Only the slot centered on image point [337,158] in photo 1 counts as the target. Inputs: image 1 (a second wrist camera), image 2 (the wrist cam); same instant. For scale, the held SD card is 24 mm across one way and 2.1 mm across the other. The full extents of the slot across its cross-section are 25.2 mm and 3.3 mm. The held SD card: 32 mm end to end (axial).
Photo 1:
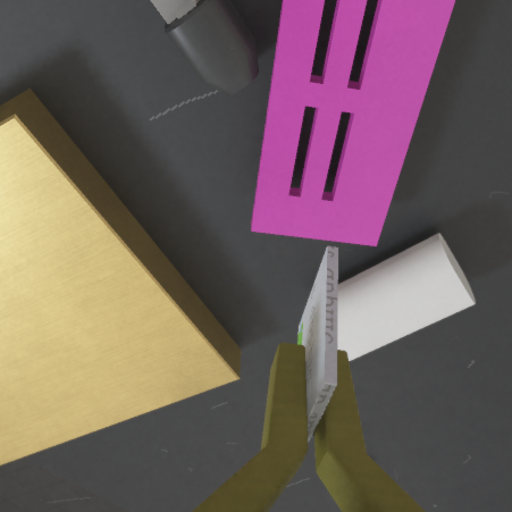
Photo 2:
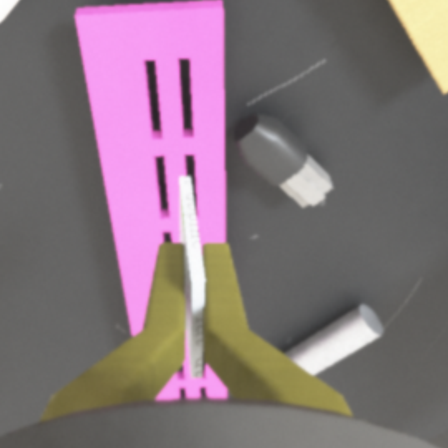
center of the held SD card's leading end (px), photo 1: (317, 289)
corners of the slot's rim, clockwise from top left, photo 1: (341, 111), (354, 113), (333, 201), (321, 199)
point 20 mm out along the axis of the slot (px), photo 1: (343, 201)
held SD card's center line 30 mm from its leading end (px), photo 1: (312, 413)
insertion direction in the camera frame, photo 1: [-0.03, -0.73, 0.68]
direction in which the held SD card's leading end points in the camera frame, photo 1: [0.05, -0.79, 0.61]
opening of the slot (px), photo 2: (153, 101)
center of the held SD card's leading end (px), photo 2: (184, 224)
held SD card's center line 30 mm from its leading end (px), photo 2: (196, 324)
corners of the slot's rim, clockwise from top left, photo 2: (143, 60), (155, 59), (163, 139), (151, 139)
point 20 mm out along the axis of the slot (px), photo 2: (151, 142)
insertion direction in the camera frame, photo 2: [-0.01, -0.68, 0.73]
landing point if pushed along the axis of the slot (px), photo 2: (183, 97)
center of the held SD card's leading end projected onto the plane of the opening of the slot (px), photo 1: (305, 157)

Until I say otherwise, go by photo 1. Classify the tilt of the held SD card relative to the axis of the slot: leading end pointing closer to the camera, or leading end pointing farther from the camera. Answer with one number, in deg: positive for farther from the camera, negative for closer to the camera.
-4.6

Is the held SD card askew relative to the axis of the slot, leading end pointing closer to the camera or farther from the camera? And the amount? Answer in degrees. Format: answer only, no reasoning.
closer, 4.6°

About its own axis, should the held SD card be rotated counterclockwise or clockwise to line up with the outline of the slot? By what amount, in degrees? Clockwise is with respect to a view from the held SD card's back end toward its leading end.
counterclockwise, 3.2°

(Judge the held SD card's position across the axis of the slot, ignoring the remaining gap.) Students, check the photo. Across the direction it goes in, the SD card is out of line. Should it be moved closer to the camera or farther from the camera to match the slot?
Farther

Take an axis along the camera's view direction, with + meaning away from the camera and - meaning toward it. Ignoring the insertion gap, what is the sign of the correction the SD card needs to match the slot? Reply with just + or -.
+

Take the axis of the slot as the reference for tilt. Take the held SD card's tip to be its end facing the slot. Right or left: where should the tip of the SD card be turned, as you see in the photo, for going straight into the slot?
left

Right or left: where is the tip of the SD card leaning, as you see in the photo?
right

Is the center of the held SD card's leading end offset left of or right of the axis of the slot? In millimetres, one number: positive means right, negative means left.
-8.2

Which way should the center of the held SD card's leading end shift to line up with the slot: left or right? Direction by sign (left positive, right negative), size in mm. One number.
-8.2
